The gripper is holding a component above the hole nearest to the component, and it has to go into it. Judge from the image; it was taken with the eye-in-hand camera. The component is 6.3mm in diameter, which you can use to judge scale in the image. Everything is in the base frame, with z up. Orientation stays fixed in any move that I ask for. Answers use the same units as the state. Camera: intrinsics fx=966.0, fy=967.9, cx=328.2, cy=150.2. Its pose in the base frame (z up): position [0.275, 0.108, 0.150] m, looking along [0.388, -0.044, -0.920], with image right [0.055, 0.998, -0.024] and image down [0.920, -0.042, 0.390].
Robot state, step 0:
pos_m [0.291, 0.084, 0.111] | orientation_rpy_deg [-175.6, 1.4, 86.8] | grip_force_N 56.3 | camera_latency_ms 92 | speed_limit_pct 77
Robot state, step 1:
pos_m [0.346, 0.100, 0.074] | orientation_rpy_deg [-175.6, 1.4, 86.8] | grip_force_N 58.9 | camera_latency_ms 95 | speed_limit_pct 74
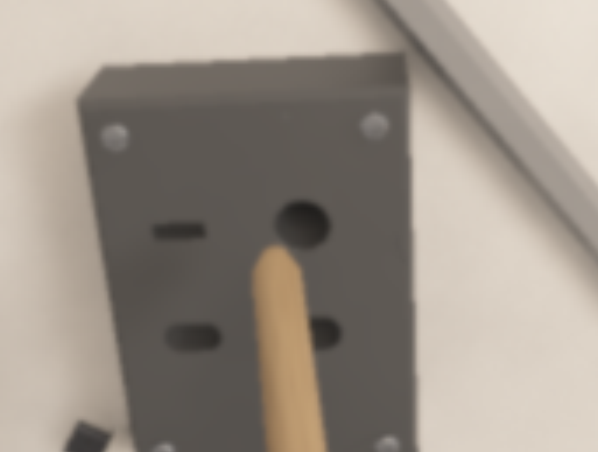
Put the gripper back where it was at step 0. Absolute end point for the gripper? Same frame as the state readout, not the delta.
[0.291, 0.084, 0.111]
